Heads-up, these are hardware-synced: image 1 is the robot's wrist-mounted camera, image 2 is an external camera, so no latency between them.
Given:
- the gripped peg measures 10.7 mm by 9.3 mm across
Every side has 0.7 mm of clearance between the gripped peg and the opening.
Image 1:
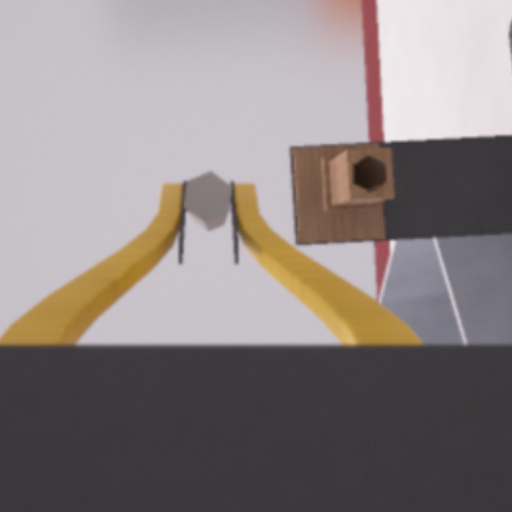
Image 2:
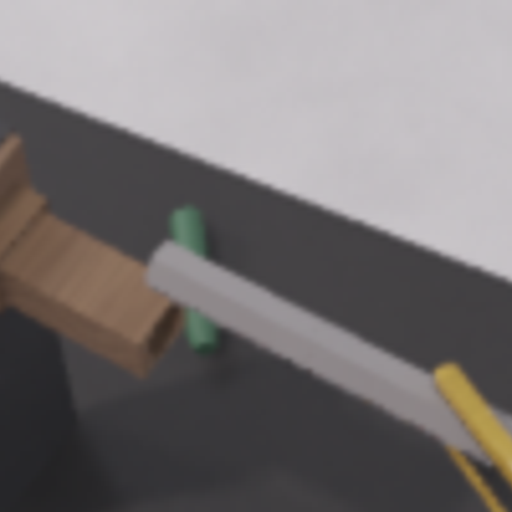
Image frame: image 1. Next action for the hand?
Turn the gripped peg 10 deg counterclockwise, as seen from its rear end. Shift the gripped peg 52.2 mm right and 13.8 mm up in the image. Then push it straight in.
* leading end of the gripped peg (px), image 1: [210, 214]
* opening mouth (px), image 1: [370, 173]
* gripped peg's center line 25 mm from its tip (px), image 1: [210, 210]
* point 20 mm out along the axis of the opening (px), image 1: [384, 167]
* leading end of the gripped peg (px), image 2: [159, 264]
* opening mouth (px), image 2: [163, 333]
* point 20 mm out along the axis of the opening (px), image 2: [242, 376]
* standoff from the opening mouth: 12.1 mm
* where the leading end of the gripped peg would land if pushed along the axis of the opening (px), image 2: [108, 237]
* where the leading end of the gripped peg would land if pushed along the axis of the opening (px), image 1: [210, 216]
